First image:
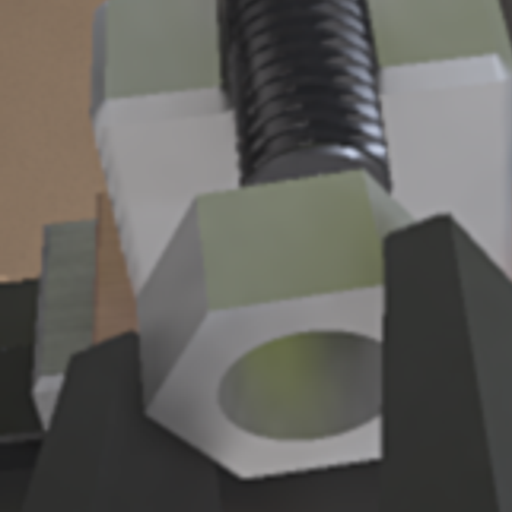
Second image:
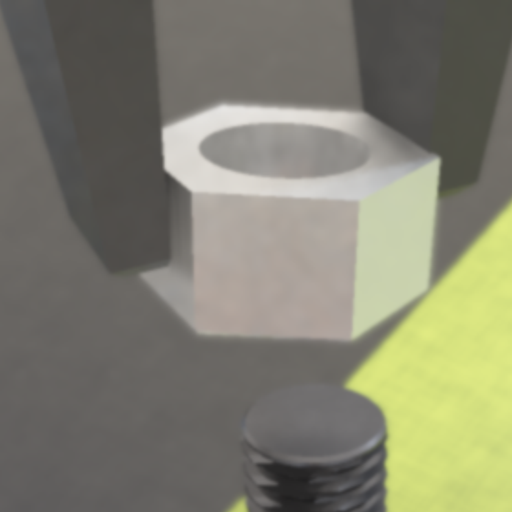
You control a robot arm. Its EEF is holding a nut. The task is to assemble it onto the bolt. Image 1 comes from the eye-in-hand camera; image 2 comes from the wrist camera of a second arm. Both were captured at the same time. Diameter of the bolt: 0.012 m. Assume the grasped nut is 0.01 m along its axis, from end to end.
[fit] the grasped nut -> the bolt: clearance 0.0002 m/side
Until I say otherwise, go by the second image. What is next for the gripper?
Swing the nut's rear end 3° to the left and 3° nearer to the camera, pivoting on its leading end. Shift the nut 2.1 mm to the right and 4.1 mm nearer to the camera. Then guide it straight on.
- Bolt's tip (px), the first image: (317, 199)
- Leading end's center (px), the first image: (291, 270)
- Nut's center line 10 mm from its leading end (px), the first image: (310, 385)
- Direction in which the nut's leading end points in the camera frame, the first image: [-0.10, -0.72, 0.68]
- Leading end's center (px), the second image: (282, 285)
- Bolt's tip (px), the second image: (314, 419)
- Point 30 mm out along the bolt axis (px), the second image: (304, 12)
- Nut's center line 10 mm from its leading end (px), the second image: (285, 152)
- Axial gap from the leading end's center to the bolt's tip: 9.4 mm
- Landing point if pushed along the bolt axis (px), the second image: (287, 392)
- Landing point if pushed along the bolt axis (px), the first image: (281, 170)
